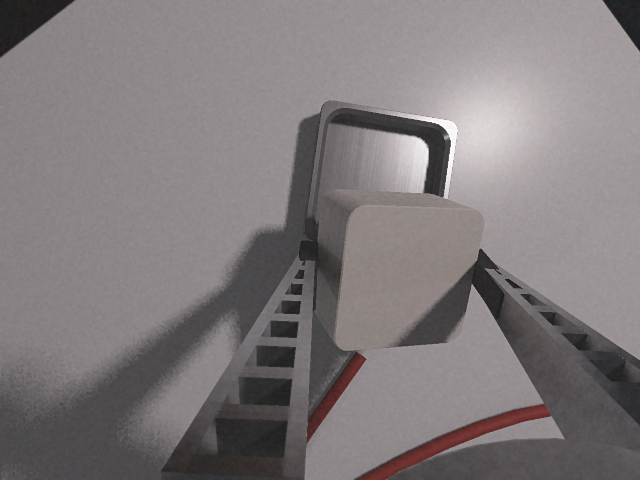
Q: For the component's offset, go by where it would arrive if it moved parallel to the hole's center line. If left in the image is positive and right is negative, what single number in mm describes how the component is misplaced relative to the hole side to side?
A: +7 mm
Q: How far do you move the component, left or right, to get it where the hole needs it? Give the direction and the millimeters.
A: 7 mm right
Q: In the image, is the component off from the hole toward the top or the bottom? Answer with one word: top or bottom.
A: bottom
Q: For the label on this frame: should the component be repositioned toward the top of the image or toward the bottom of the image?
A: Top
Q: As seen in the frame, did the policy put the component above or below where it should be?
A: Below
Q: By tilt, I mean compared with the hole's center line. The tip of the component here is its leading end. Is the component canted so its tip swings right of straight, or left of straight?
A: Left
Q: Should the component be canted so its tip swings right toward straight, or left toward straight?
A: Right
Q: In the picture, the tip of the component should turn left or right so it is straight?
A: right
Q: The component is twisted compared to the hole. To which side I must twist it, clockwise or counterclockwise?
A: Clockwise
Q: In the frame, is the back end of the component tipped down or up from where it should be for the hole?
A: down
